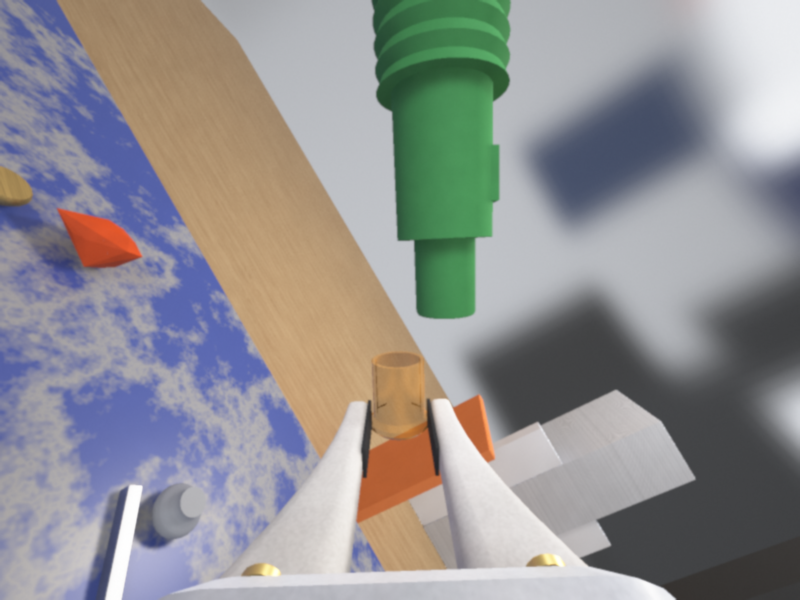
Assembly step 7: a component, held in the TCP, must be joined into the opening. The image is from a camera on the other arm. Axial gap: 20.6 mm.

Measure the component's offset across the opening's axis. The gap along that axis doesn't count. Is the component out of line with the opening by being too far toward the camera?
Yes

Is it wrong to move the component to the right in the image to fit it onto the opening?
Yes

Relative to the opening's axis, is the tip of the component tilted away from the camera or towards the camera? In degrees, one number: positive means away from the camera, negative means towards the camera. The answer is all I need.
0

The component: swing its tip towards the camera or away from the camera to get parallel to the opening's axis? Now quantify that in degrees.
0°

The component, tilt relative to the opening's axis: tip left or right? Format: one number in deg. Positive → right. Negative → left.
1

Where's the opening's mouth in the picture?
(397, 359)

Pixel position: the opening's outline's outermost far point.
(398, 352)

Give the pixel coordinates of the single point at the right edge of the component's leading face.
(473, 312)

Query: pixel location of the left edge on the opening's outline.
(375, 359)

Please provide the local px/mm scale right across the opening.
3.0

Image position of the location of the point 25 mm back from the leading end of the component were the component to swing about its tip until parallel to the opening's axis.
(445, 208)

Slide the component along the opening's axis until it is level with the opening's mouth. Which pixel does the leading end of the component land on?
(446, 392)

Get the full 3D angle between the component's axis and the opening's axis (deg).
1

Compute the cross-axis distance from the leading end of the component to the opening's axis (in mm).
29.1
